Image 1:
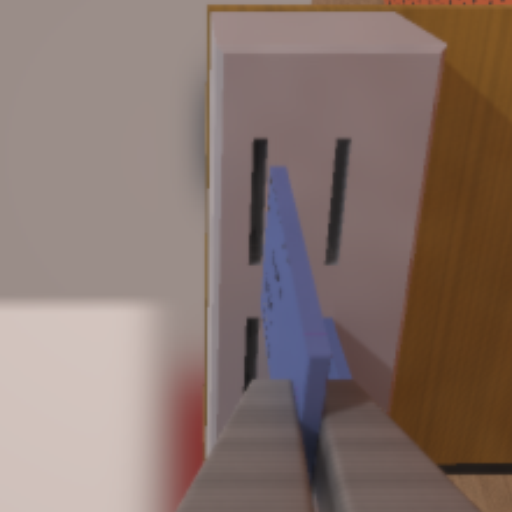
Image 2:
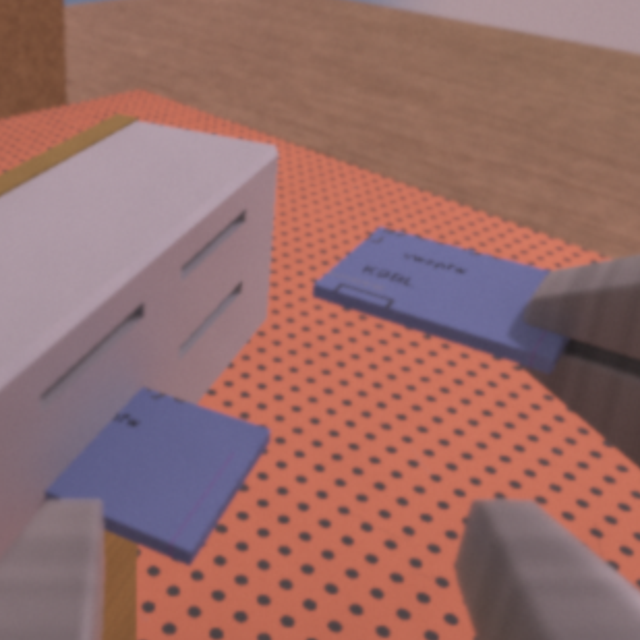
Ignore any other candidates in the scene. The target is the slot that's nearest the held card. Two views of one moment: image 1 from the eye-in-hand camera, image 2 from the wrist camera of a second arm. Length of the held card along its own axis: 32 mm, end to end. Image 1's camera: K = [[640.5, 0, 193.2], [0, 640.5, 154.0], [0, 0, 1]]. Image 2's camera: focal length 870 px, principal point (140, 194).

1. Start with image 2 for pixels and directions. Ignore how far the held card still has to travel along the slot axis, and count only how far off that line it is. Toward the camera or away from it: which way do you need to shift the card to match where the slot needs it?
Toward
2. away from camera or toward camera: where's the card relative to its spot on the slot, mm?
away from camera, 4.1 mm
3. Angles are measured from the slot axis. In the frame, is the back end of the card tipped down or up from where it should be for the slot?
down
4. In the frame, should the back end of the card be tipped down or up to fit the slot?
up
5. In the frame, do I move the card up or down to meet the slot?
down
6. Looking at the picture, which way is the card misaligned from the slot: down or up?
Up
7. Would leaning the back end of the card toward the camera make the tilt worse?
Yes
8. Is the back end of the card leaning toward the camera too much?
Yes
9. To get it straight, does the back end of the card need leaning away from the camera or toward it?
Away from the camera
